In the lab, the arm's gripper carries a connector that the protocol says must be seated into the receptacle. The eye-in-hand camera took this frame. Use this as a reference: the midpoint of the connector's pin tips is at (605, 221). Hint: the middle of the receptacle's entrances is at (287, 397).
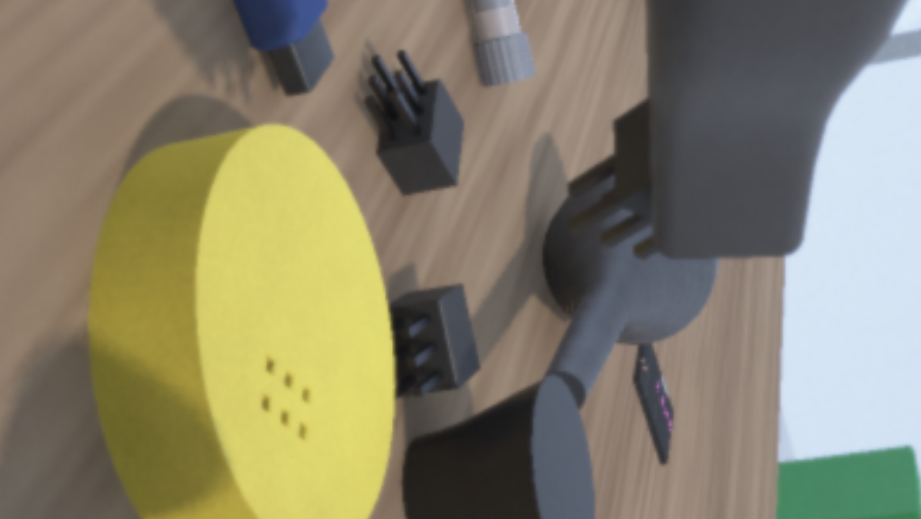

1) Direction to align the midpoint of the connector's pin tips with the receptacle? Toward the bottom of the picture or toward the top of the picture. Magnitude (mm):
Down, 15.2 mm
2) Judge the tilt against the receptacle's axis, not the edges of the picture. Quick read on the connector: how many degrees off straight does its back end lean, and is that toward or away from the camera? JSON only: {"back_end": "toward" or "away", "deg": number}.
{"back_end": "toward", "deg": 31}
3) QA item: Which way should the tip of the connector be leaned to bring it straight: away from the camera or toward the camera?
The tip should be leaned 31° toward the camera.
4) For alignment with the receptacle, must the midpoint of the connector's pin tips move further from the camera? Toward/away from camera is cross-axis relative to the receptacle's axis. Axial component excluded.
Yes
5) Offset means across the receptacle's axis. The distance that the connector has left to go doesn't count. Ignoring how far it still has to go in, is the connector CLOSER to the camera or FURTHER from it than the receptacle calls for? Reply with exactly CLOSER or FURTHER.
CLOSER
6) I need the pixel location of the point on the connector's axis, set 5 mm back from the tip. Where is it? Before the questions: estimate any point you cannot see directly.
(632, 205)
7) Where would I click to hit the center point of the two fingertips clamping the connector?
(723, 178)
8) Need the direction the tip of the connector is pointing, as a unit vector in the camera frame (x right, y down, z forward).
[-0.63, 0.44, 0.64]
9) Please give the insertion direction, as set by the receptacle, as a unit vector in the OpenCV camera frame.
[-0.95, 0.19, 0.24]
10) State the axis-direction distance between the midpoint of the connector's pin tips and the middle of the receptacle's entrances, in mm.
46.8 mm
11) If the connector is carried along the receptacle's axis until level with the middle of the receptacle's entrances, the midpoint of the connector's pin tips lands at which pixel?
(254, 282)
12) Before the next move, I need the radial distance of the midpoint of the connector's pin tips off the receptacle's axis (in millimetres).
16.0 mm
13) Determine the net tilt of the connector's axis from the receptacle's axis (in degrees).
34°
